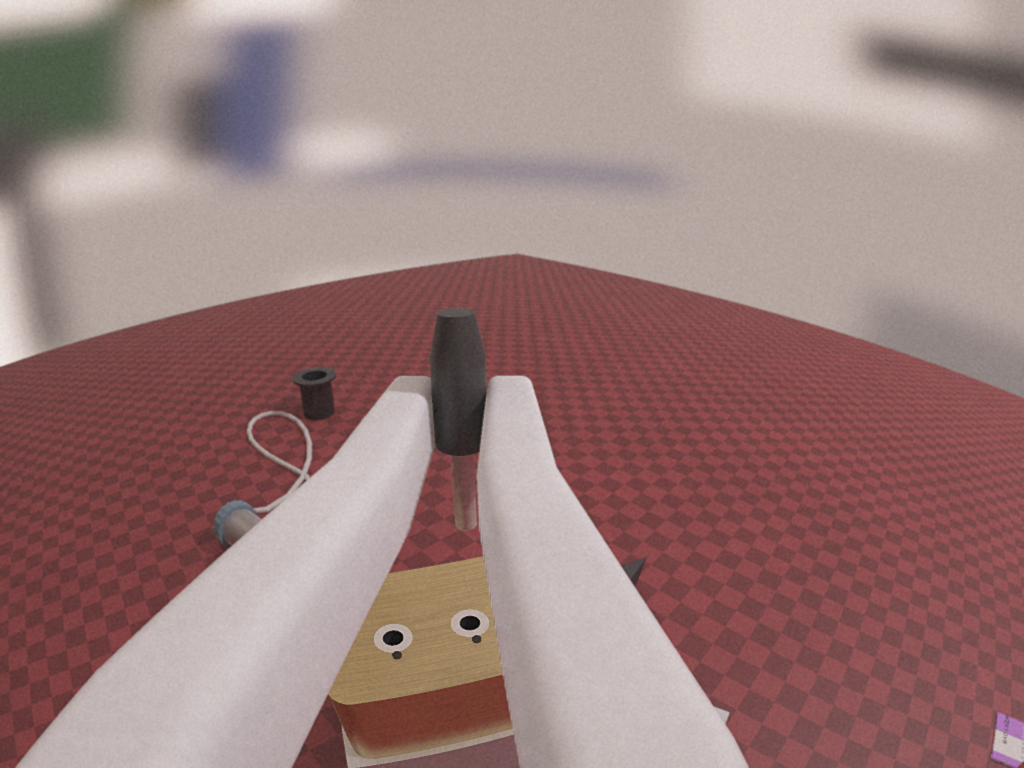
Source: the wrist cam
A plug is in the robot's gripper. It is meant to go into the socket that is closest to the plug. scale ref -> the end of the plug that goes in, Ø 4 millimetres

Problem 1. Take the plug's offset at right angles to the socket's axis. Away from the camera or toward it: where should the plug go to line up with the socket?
Toward it
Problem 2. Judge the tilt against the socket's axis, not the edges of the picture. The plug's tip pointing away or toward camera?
away
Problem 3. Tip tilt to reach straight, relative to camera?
2° toward the camera.
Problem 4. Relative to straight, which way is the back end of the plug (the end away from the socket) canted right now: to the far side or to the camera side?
Camera side
